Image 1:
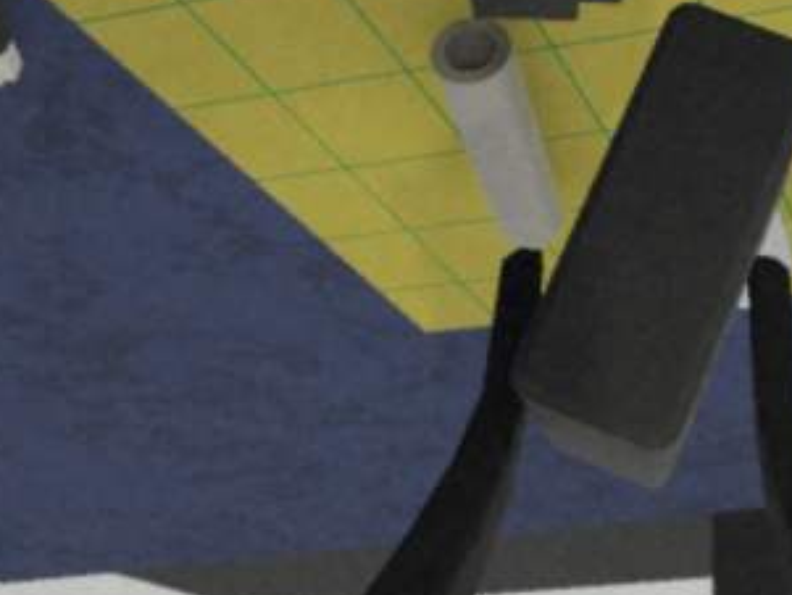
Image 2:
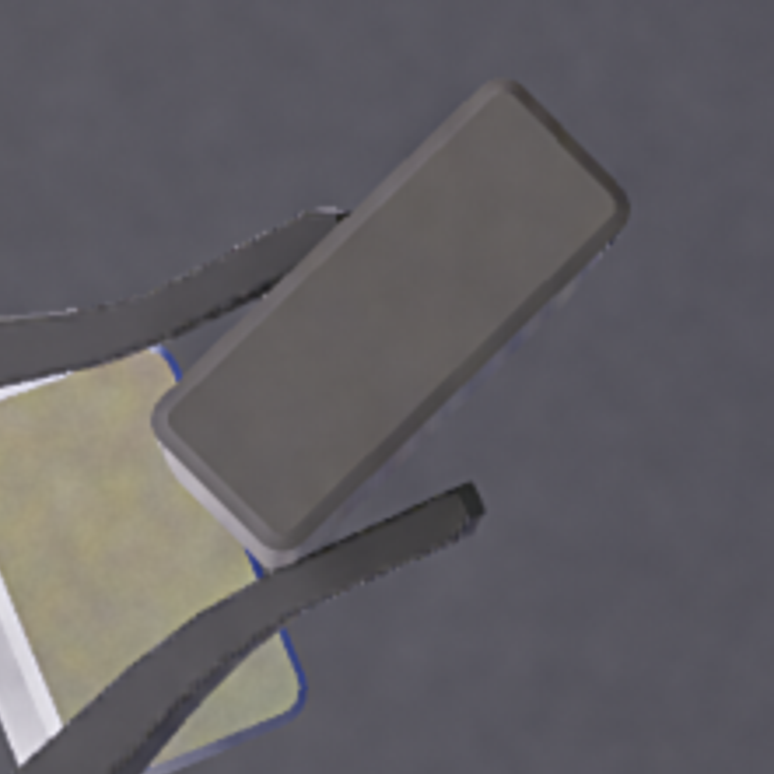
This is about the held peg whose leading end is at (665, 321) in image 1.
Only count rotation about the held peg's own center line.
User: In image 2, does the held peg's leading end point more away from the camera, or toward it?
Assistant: toward

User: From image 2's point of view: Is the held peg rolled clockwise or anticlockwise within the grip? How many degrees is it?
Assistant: 20.7° anticlockwise
